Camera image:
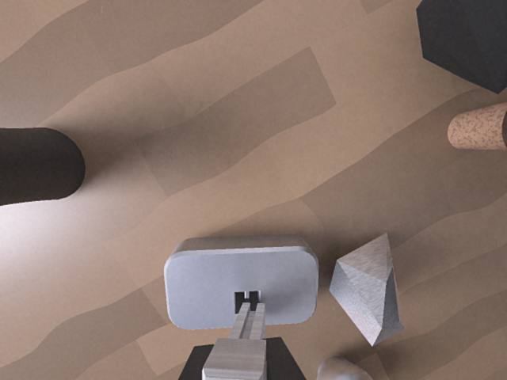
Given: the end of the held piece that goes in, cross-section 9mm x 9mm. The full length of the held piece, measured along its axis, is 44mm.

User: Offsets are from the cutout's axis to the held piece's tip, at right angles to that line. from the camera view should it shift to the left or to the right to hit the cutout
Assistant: to the left
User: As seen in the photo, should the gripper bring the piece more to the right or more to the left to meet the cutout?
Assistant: It should bring it more to the left.
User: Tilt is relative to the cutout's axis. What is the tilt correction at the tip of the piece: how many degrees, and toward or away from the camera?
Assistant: 20° toward the camera
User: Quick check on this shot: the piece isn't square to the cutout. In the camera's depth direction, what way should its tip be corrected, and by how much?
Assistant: Toward the camera, 20°
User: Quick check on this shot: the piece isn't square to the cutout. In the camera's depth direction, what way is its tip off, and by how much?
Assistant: Away from the camera, 20°
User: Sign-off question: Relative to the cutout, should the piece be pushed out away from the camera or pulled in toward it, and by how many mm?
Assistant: In toward the camera, 3.8 mm
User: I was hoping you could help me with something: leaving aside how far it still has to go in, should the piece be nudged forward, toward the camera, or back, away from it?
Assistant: forward
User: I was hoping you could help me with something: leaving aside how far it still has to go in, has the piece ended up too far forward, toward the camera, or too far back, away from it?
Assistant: back
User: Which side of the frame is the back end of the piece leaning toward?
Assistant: Left
